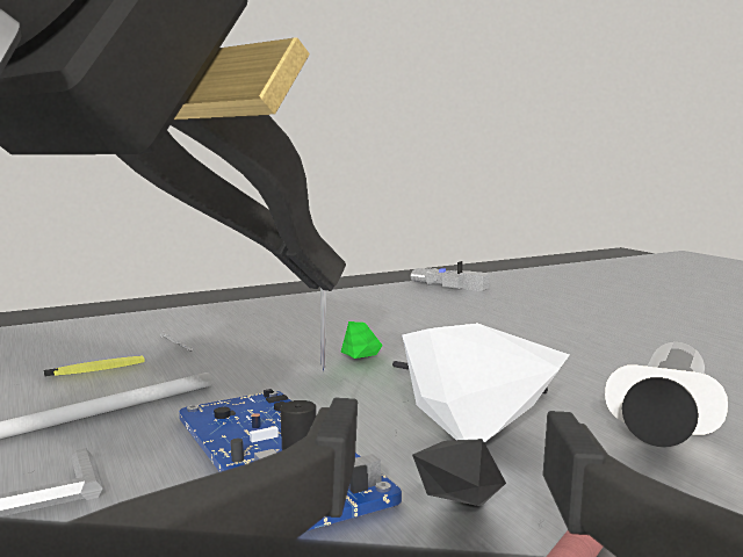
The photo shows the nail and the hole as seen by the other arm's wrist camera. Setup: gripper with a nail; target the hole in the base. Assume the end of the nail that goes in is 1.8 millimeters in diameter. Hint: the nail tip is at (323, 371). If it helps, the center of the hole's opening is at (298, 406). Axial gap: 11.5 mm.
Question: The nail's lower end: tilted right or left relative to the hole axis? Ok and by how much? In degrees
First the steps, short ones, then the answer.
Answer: Lower end at (323, 371)
20 mm back along its center line: (323, 319)
If it were straight, that would be at (322, 319)
The difference has a component of 1.1 px right
At about 2.75 px/mm, that's 1.1 / 2.75 = 0.4 mm
Its back end leans asin(0.4 / 20) = 1° that way, so its lower end points left
=> 1° left
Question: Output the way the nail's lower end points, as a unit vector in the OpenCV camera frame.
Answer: [-0.01, 0.98, 0.20]
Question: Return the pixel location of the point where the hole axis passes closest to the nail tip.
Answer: (297, 376)
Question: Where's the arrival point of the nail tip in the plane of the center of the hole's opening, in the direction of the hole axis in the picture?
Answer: (324, 400)
